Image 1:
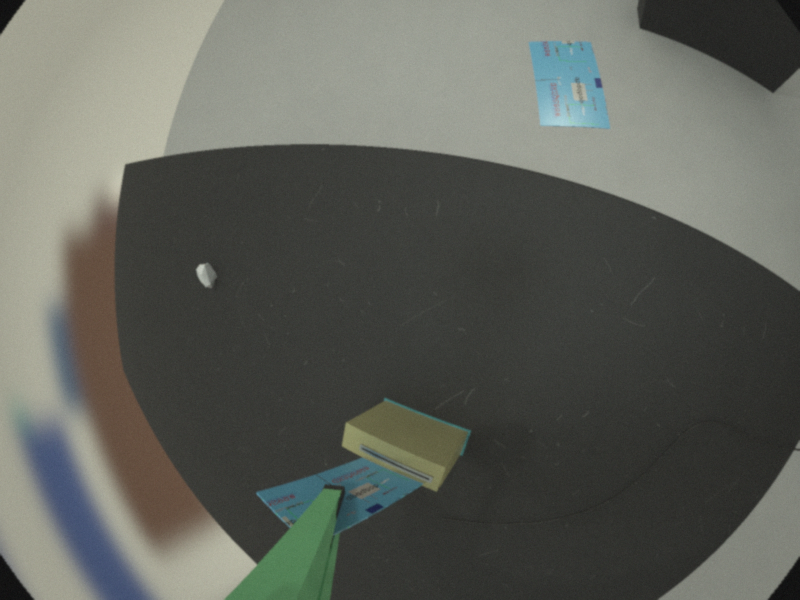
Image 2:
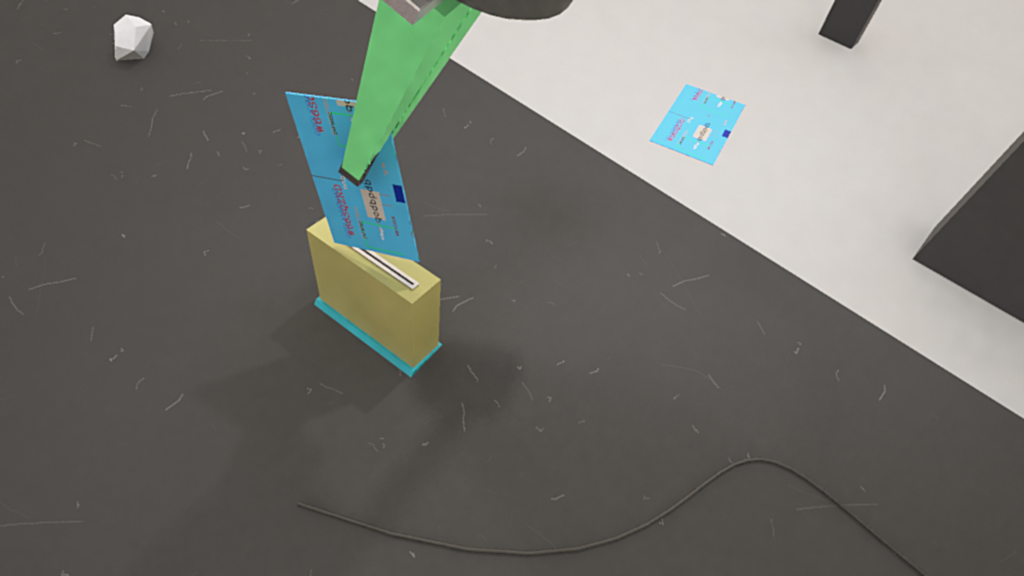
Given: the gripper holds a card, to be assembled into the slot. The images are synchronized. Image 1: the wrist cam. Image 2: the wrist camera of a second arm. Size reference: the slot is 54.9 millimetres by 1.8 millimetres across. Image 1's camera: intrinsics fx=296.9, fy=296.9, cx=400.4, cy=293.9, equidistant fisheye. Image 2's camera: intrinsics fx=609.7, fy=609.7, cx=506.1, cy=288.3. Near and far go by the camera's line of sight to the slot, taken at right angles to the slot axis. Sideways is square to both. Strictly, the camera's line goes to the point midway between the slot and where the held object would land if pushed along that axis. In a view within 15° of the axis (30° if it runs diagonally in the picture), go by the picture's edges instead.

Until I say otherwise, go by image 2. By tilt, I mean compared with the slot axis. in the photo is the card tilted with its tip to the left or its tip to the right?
right
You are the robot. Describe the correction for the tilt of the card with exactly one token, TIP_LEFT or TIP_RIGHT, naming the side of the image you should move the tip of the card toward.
TIP_LEFT
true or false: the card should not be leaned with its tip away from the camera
false
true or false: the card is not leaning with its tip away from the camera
true
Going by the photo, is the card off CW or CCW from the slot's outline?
It's off 13° CCW.
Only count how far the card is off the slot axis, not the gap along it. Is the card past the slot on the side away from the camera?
No
